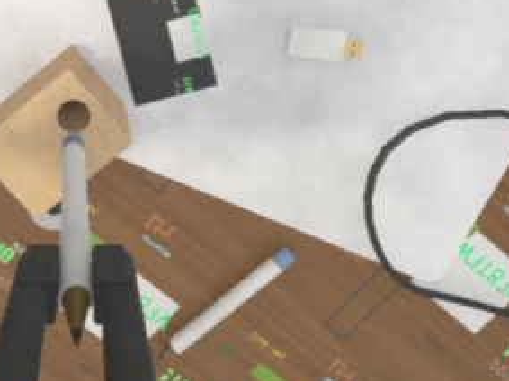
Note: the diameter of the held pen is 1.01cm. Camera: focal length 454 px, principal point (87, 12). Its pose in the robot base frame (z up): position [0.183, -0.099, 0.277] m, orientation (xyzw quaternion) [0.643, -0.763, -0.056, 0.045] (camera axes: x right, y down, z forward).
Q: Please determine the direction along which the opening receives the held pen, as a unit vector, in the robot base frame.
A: [0.00, 0.00, -1.00]
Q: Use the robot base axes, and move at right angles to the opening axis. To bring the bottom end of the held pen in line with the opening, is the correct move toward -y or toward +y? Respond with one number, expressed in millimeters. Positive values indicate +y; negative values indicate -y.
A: -2.5
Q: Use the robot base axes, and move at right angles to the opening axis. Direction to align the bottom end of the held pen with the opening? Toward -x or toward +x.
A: +x
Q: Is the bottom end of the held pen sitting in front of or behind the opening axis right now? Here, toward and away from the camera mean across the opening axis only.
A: Behind
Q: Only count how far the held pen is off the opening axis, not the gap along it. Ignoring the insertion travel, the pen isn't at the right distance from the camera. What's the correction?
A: Bring it closer to the camera.
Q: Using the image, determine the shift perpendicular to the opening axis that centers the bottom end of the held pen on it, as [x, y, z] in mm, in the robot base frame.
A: [13.3, -2.5, 0.0]
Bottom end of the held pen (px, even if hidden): (73, 142)
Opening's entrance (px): (73, 116)
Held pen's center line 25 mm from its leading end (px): (73, 166)
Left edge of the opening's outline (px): (56, 114)
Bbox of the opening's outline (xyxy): [56, 99, 90, 132]
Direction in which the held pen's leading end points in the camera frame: [-0.04, -0.16, 0.99]
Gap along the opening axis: 0.3 mm
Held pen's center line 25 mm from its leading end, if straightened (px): (71, 165)
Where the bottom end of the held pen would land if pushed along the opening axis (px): (73, 141)
